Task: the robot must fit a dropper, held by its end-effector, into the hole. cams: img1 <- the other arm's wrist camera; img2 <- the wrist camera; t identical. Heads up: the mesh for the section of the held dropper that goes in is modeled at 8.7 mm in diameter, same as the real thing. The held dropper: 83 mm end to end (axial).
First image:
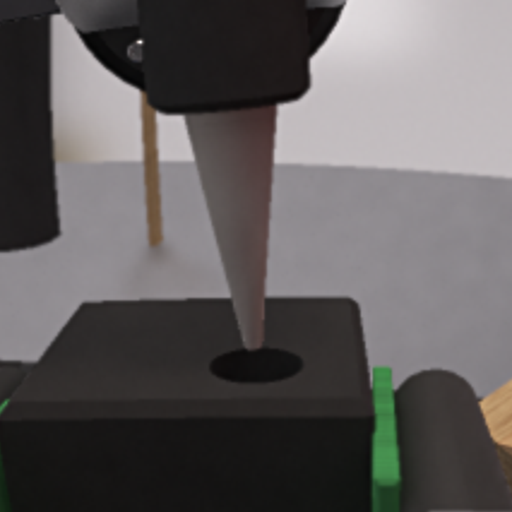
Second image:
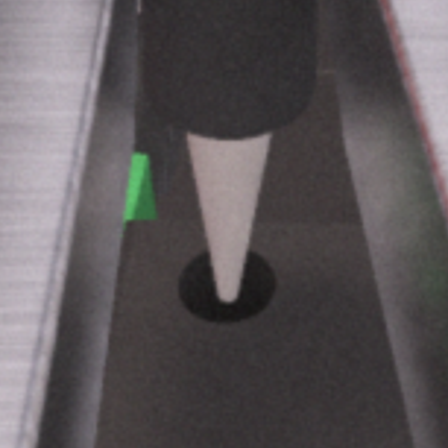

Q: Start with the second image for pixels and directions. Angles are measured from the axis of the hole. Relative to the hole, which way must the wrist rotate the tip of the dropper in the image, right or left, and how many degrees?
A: Right, 4 degrees

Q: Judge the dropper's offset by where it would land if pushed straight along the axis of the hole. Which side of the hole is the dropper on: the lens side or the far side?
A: the lens side
